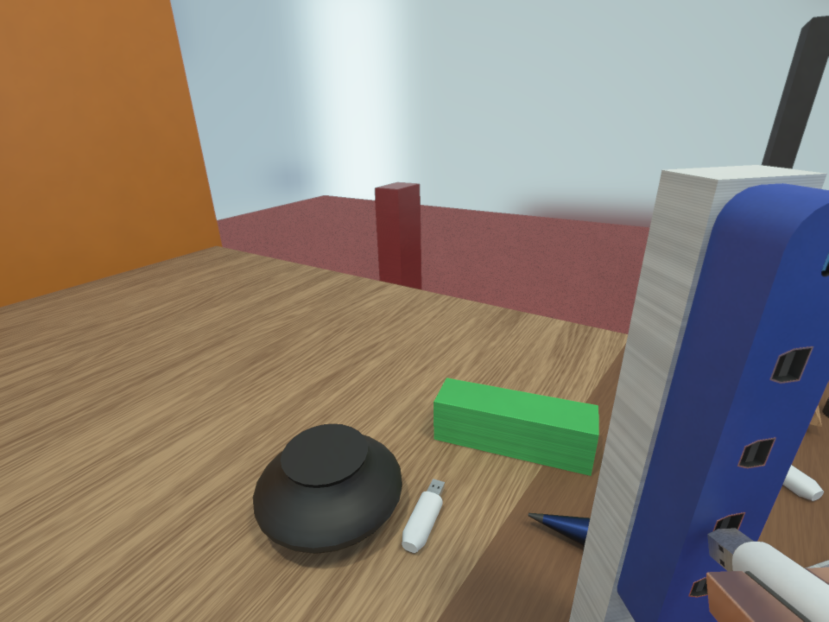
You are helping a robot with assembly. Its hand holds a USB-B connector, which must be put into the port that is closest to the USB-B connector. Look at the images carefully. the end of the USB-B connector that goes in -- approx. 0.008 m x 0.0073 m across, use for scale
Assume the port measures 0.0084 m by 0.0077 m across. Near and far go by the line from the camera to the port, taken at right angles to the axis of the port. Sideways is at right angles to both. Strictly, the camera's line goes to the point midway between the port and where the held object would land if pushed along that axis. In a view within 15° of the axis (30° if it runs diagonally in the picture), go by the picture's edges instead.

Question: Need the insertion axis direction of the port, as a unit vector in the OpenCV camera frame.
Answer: [-0.17, -0.41, 0.90]

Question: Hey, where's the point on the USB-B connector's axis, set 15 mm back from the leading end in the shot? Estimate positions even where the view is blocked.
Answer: [764, 576]

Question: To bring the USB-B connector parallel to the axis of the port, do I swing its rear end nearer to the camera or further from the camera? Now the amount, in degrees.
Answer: 27 degrees further

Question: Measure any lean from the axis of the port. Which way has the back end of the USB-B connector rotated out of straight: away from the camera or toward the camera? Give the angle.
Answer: Toward the camera, 27°

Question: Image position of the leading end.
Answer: [722, 543]

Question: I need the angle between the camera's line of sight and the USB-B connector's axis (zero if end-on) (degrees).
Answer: 38

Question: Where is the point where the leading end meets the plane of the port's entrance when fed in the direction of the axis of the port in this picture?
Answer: [711, 531]

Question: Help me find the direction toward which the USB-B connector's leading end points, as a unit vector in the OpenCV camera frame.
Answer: [0.06, 0.02, 1.00]

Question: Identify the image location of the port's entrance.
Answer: [727, 526]

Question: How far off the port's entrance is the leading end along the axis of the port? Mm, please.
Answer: 3.6 mm
